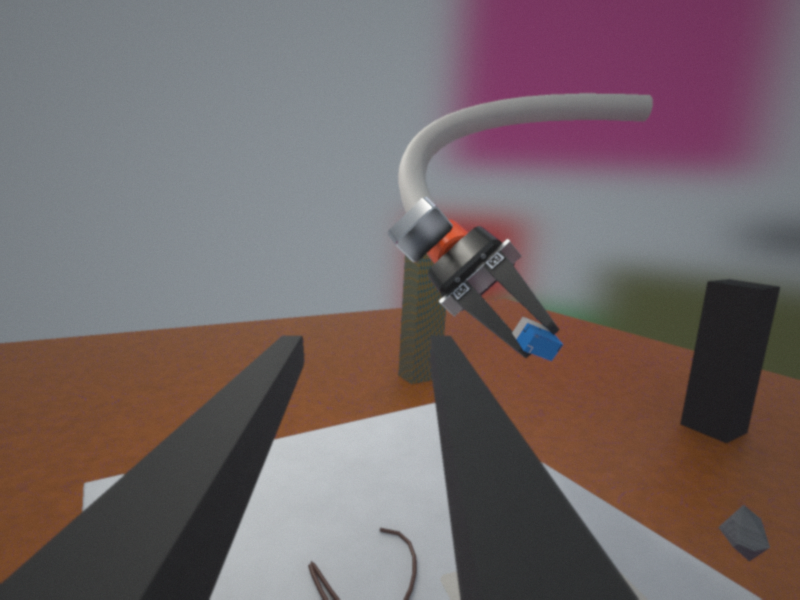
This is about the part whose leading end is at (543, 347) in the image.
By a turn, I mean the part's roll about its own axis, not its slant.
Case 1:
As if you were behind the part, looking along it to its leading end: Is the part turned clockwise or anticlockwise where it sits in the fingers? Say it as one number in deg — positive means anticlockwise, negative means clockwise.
-22.2
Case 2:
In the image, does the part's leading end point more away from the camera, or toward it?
toward
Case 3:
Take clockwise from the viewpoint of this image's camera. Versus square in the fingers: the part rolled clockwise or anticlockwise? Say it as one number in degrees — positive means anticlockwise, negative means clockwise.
22.2
